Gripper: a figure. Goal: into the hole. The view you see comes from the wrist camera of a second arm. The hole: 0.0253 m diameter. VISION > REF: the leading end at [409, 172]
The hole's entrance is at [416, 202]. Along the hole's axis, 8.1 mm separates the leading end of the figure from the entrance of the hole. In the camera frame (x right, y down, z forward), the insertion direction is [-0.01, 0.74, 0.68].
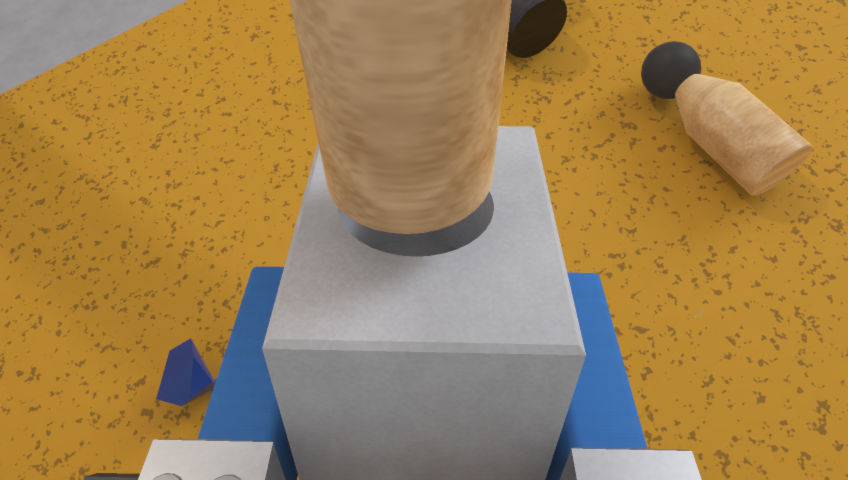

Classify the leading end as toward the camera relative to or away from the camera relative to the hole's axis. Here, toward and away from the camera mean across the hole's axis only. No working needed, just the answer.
toward
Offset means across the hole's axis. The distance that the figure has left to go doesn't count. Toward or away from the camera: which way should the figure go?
Away from the camera
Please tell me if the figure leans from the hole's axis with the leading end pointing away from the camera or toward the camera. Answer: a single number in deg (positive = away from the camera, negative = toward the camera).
8
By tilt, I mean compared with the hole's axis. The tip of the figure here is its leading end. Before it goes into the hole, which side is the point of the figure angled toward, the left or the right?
It's angled toward the right.
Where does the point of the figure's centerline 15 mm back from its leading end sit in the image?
[405, 89]
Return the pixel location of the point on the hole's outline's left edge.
[338, 202]
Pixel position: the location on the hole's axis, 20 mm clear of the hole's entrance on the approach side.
[416, 91]
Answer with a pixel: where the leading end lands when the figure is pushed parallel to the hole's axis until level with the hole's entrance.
[409, 214]
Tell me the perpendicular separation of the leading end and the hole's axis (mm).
3.1 mm
